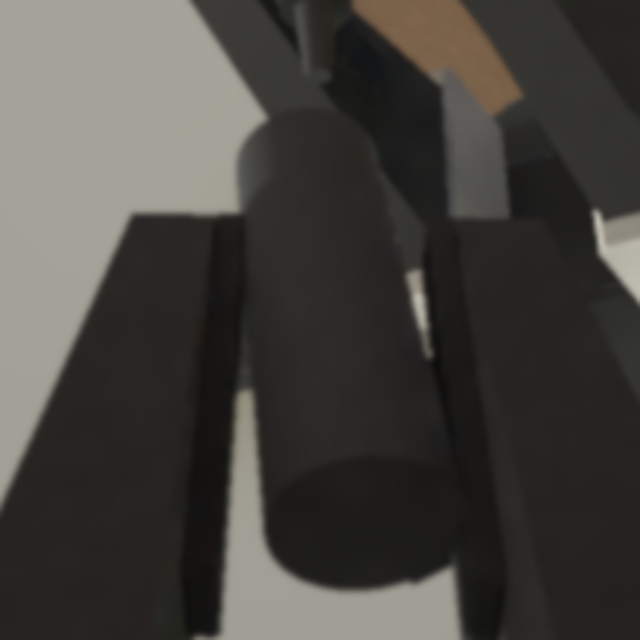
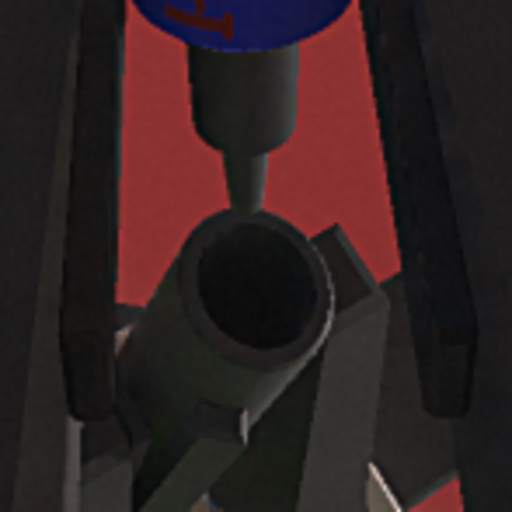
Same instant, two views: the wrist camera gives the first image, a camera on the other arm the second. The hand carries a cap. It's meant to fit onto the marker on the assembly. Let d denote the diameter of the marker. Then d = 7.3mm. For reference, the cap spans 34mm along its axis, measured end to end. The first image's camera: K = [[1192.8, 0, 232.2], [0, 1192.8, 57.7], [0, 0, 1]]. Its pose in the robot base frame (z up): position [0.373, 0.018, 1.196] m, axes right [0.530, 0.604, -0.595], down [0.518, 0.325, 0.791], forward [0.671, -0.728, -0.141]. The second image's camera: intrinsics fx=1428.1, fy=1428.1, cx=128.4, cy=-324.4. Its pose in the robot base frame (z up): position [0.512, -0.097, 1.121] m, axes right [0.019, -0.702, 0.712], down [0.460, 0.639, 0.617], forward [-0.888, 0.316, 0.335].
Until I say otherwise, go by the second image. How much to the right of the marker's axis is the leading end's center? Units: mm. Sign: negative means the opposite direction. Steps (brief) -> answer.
Leading end at (256, 284), marker at (246, 201)
Gap along the axis ≈ 9.1 mm
Pushed straight on, it lands at (255, 187)
Its miss has a component of 9.2 px to the right
Scale that way ≈ 15.24 px/mm
Offset = 9.2 / 15.24 = 0.6 mm
Final answer: +0.6
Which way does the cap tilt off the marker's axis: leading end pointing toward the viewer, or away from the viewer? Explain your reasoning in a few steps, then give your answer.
Leading end at (256, 284)
20 mm back along its center line: (183, 385)
If it were straight, that would be at (260, 473)
The difference has a component of 70.2 px away from the viewer
At about 11.89 px/mm, that's 70.2 / 11.89 = 5.9 mm
Its back end leans asin(5.9 / 20) = 17° that way, so its leading end points toward the viewer
Final answer: toward
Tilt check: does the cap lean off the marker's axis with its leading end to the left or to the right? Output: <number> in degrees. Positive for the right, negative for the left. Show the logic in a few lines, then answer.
Leading end at (256, 284)
20 mm back along its center line: (183, 385)
If it were straight, that would be at (260, 473)
The difference has a component of 76.7 px to the left
At about 13.03 px/mm, that's 76.7 / 13.03 = 5.9 mm
Its back end leans asin(5.9 / 20) = 17° that way, so its leading end points to the right
Final answer: +17
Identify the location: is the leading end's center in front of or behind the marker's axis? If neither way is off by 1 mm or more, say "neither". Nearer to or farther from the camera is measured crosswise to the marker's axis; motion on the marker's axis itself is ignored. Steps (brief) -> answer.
The second image: leading end at (256, 284), marker at (246, 201)
The first image: leading end at (305, 165), marker at (318, 76)
Let g be the gap along the axis, d the offset away from the second image's camera, and s the offset to the right in the second image
s ≈ 0.6 mm
In the second image it looks 5.4 mm out along the axis: 0.69 g - 0.72 d = 5.4
In the first image it looks -1.2 mm across the axis (right is positive): -0.54 d - 0.84 s = -1.2
Solving: g = 9.2 mm, d = 1.3 mm
Final answer: behind
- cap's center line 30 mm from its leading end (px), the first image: (355, 465)
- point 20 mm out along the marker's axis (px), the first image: (323, 296)
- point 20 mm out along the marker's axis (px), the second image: (250, 406)
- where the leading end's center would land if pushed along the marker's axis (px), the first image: (304, 71)
